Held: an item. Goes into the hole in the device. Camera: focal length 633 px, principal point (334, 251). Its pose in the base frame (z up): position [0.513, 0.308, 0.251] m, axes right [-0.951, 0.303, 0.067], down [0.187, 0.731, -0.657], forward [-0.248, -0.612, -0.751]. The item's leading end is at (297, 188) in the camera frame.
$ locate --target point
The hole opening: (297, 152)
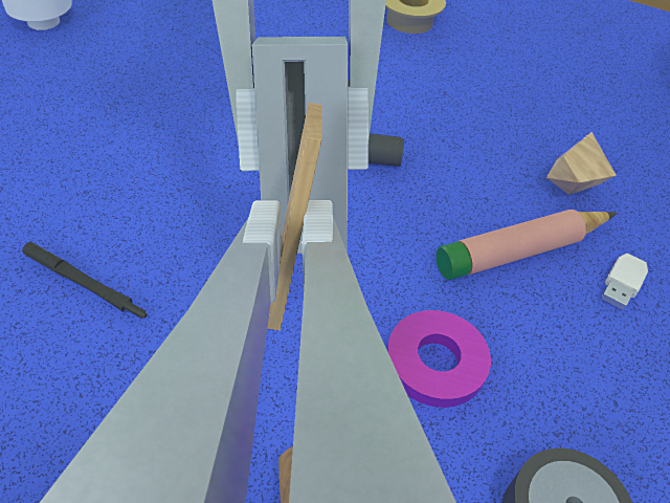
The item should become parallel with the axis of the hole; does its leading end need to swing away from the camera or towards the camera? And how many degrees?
0°

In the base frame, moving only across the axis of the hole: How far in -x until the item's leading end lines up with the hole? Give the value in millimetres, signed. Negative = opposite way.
0.2

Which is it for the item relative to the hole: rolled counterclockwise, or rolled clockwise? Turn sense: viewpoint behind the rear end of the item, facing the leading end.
Clockwise

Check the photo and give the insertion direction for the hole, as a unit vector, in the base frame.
[-0.28, -0.87, -0.41]

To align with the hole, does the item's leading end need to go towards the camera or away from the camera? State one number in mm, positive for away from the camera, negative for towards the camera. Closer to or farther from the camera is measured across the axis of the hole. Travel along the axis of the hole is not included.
-8.5

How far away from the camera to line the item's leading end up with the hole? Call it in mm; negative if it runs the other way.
-8.5

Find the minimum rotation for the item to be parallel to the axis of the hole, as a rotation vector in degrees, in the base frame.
[0, 0, 0]

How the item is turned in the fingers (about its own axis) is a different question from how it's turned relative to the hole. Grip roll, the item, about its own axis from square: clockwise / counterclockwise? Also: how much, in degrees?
13° clockwise

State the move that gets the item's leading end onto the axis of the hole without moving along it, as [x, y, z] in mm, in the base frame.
[-0.2, -3.6, 7.9]

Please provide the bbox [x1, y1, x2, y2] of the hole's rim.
[284, 61, 308, 232]

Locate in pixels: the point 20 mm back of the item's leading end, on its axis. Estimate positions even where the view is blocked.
(295, 211)

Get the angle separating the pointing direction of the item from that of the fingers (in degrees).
0

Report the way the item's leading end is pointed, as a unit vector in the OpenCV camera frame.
[-0.02, -0.42, 0.91]

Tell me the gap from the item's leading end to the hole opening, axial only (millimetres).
11.9

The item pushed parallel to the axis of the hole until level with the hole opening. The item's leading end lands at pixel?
(298, 177)
